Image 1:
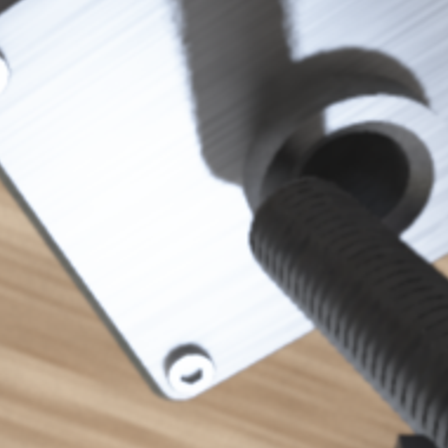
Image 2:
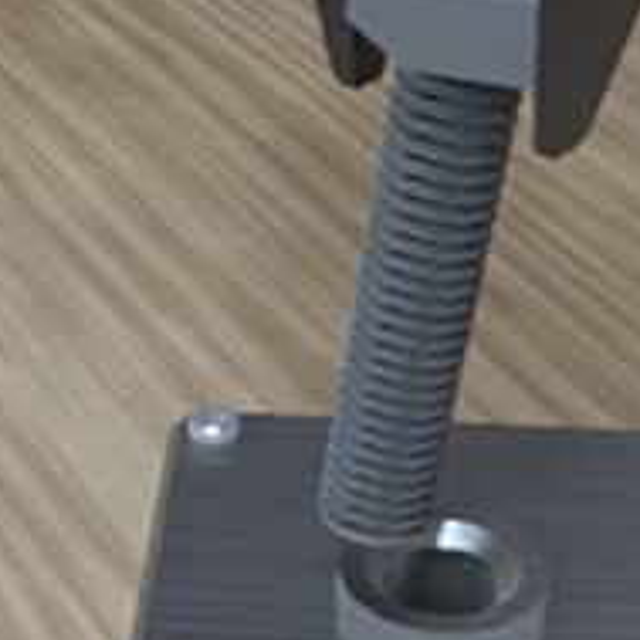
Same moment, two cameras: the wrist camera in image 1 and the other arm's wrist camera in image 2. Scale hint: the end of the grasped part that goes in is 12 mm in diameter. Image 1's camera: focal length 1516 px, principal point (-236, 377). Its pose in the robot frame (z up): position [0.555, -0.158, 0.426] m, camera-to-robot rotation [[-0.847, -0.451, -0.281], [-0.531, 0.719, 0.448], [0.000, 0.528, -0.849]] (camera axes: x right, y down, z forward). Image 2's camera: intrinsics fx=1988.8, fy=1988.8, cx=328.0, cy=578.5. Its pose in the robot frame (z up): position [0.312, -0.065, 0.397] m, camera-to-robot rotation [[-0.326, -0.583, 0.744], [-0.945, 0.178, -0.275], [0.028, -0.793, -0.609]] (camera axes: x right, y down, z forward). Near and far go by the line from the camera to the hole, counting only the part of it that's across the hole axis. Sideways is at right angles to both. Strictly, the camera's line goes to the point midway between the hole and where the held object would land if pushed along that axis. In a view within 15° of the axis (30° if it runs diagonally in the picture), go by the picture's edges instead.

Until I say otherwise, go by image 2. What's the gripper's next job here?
Tilt the grasped part's tail end 6.7° left, pivoting on its tip. Shift the grasped part 8 mm right and 2 mm to the near side. Then slide it straight in.
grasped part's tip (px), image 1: (298, 227)
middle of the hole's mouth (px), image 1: (359, 189)
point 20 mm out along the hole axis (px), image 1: (426, 275)
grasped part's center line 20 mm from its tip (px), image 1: (382, 306)
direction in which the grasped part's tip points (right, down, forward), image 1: [-0.10, -0.47, 0.88]
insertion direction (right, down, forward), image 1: [0.00, -0.53, 0.85]
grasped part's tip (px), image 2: (373, 514)
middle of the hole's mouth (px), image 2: (443, 567)
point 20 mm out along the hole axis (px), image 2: (456, 402)
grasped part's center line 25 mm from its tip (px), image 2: (414, 305)
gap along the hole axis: 4 mm
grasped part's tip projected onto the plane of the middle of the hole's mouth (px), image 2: (371, 549)
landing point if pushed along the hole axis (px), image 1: (286, 209)

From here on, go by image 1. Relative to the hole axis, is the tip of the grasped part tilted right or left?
left

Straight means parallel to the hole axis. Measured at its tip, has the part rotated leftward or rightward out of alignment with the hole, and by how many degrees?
Leftward, 6.7°
